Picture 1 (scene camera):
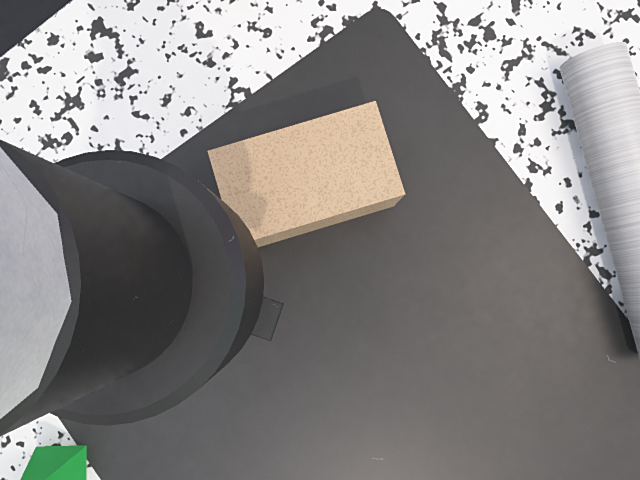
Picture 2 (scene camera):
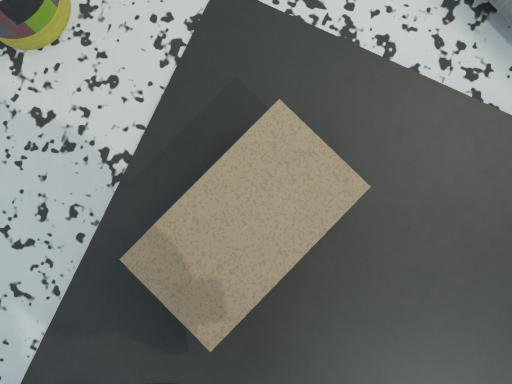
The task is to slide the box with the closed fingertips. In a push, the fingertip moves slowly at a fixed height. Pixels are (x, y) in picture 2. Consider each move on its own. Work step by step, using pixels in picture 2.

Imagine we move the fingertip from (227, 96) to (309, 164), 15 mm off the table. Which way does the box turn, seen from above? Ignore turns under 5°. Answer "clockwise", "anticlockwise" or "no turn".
Center of mass: (246, 223)
Looking along the push, its line passes 40 mm left of the center of mass.
Pushing on the left turns it clockwise.
Answer: clockwise

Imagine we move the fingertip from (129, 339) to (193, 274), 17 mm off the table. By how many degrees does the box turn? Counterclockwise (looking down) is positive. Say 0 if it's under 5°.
Center of mass: (246, 223)
Looking along the push, its line passes 1 mm left of the center of mass.
That leaves almost no lever to turn it.
Answer: 0

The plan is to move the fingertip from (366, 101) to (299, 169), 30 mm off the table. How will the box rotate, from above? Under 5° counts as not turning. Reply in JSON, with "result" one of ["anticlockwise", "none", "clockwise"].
Center of mass: (246, 223)
The line of the push goes through the center of mass.
That leaves almost no lever to turn it.
Answer: {"result": "none"}

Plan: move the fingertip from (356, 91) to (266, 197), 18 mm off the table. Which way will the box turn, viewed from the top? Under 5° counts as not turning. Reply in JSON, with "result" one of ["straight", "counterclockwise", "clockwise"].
Center of mass: (246, 223)
Looking along the push, its line passes 1 mm right of the center of mass.
That leaves almost no lever to turn it.
Answer: {"result": "straight"}
